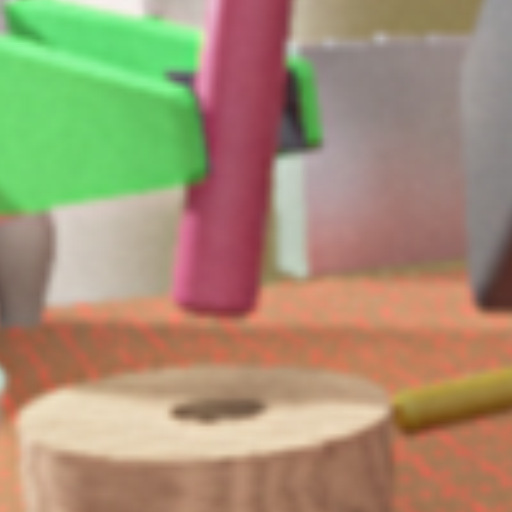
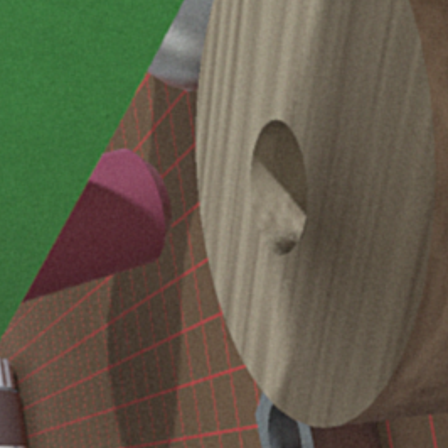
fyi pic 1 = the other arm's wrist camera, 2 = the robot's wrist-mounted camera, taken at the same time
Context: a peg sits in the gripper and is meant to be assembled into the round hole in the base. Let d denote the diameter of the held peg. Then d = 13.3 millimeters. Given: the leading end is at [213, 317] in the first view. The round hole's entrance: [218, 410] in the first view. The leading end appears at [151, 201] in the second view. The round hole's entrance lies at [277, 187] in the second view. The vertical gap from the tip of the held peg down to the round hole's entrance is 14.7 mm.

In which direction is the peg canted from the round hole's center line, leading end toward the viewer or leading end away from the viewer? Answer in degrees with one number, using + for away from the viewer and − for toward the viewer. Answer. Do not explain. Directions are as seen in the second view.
7.7
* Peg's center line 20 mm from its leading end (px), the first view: [229, 186]
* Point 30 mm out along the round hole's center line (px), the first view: [208, 217]
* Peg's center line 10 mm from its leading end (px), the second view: [71, 225]
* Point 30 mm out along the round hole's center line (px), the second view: [19, 215]
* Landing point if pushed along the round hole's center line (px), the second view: [276, 188]
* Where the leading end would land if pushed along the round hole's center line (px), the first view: [218, 411]
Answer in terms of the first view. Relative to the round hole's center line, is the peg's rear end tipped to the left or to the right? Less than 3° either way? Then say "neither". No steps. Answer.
Right
